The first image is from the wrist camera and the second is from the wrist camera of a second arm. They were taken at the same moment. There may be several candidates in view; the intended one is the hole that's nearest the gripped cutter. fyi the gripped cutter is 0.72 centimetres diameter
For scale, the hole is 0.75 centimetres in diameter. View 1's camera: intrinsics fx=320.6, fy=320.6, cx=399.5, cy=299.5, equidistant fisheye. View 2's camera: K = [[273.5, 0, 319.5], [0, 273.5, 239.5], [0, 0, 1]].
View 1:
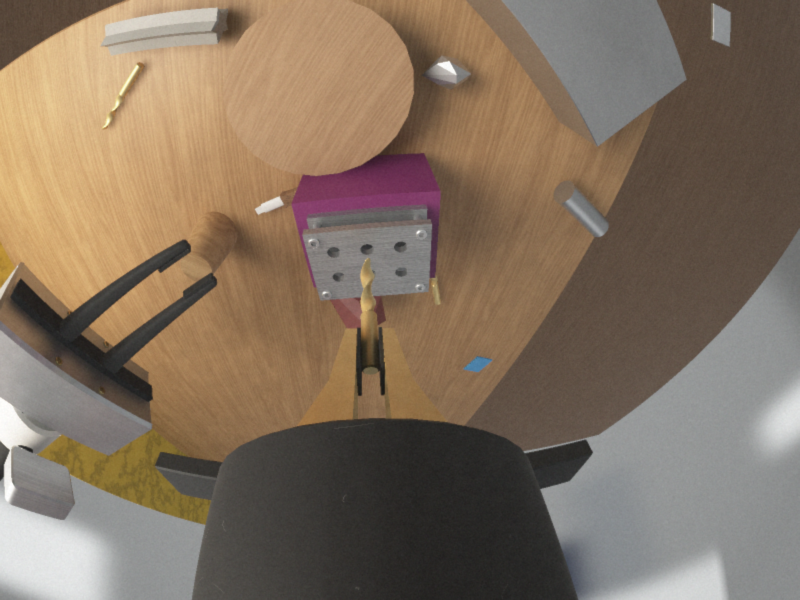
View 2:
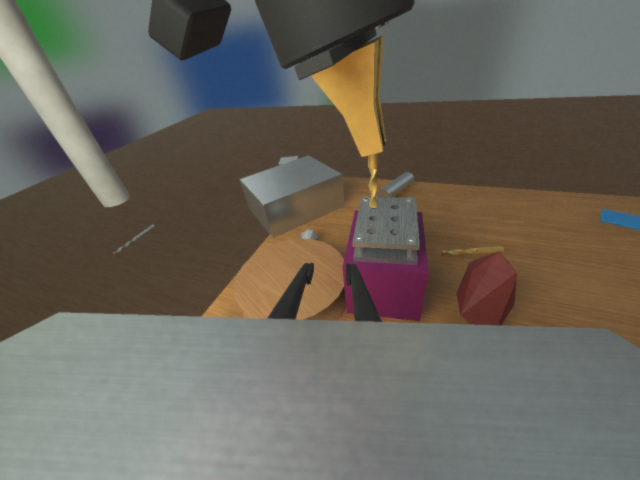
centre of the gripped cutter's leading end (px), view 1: [367, 263]
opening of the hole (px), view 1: [367, 249]
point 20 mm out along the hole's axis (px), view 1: [367, 273]
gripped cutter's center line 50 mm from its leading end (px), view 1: [369, 341]
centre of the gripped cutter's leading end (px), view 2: [373, 207]
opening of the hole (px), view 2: [373, 218]
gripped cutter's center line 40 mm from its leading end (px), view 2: [372, 162]
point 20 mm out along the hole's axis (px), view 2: [373, 198]
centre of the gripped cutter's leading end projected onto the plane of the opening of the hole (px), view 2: [373, 218]
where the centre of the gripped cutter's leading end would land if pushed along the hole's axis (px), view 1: [367, 249]
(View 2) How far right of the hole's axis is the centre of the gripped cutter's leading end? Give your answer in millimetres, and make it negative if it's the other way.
0
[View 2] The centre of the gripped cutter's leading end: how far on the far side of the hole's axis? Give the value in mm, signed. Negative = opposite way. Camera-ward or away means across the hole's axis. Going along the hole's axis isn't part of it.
0
